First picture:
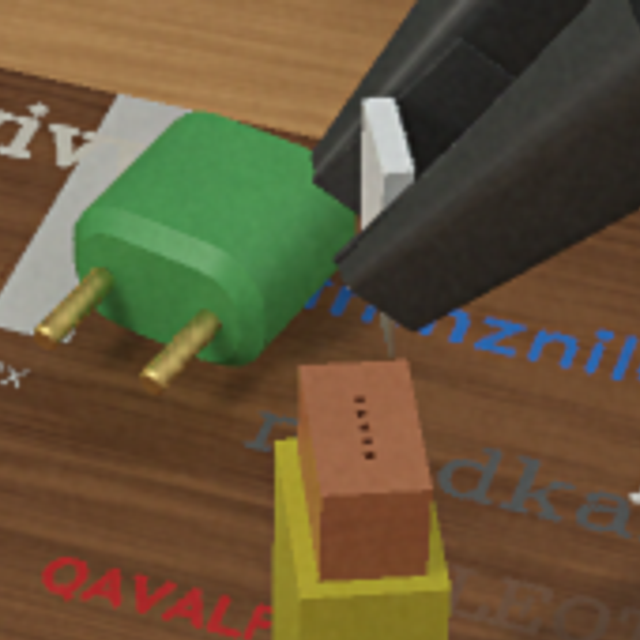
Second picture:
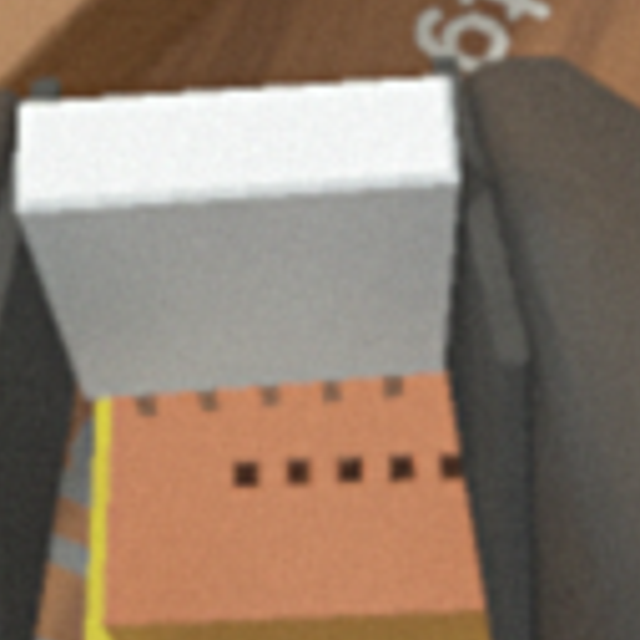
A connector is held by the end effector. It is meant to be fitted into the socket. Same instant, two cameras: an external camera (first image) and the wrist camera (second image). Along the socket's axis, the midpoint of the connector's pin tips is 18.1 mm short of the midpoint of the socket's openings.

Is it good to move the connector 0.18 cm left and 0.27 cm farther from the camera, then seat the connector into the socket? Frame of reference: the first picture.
No. Twist the connector 2.5° clockwise, as seen from its tail end. Then make that move, and slide it straight in.
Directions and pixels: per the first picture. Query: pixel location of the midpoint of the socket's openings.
(365, 426)
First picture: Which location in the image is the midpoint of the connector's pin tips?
(384, 327)
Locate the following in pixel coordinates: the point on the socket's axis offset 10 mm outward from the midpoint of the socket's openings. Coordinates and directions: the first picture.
(367, 364)
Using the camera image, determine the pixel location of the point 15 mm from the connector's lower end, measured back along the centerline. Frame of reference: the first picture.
(386, 224)
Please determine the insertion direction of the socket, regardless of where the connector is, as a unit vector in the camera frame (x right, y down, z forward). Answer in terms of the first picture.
[-0.05, 0.64, 0.77]
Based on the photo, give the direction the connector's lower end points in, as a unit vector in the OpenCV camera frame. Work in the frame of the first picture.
[-0.03, 0.65, 0.76]
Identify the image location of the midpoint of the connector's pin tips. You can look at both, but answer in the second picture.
(271, 397)
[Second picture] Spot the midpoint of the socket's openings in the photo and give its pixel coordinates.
(350, 469)
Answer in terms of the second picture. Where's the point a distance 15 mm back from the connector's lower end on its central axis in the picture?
(255, 276)
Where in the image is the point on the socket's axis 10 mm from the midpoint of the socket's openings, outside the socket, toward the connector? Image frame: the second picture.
(346, 415)
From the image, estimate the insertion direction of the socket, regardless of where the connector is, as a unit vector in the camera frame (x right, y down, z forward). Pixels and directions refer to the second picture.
[-0.04, 0.51, 0.86]
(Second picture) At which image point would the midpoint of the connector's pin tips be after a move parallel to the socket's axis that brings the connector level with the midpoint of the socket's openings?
(290, 500)
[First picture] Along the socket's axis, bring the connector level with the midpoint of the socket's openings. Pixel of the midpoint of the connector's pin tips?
(379, 442)
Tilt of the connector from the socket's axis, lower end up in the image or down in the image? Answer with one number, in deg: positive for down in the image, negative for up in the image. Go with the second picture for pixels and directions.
1.0
